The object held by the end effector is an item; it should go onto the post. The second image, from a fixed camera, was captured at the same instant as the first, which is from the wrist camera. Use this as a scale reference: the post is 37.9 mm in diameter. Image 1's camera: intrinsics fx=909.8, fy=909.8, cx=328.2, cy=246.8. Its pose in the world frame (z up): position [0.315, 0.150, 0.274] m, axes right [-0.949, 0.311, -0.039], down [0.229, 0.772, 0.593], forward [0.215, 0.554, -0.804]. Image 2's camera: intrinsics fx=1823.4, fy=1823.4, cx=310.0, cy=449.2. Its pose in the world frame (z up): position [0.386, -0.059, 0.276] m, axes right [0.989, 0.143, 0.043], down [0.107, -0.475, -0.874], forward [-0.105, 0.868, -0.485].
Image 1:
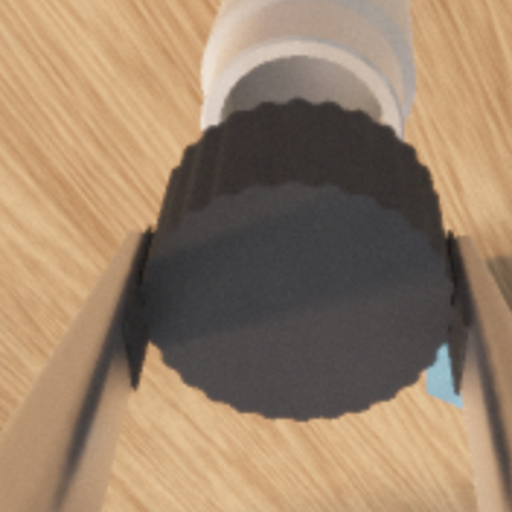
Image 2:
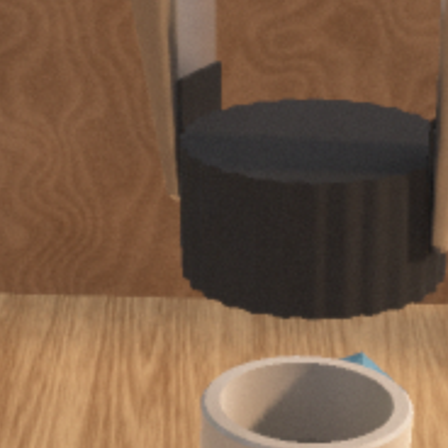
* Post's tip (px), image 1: [302, 133]
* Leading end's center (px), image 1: [301, 221]
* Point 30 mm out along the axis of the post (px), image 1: [290, 226]
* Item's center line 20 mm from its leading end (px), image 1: [298, 300]
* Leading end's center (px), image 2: [313, 267]
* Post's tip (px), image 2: [307, 401]
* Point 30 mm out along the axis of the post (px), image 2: [314, 244]
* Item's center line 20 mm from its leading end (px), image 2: [315, 156]
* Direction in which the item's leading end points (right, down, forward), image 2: [-0.01, 0.89, 0.46]
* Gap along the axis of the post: 24.3 mm
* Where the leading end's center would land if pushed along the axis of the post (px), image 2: [307, 392]
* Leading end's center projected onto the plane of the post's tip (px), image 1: [310, 147]
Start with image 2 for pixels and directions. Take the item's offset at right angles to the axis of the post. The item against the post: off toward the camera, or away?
away
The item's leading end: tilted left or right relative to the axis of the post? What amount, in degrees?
Right, 2°
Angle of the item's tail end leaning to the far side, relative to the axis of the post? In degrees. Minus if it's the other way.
1
